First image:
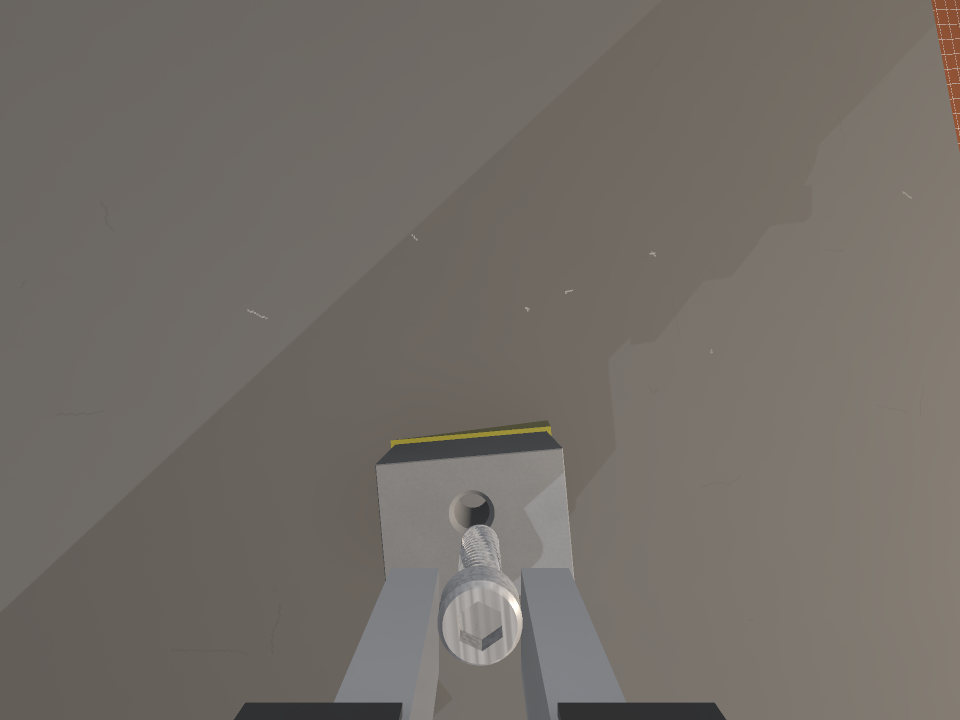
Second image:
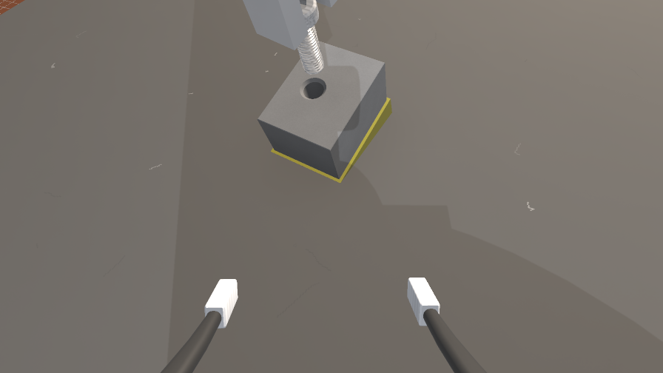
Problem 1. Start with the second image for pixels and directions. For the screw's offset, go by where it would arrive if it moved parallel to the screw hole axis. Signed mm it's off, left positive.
-4.1 mm
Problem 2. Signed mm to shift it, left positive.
4.1 mm
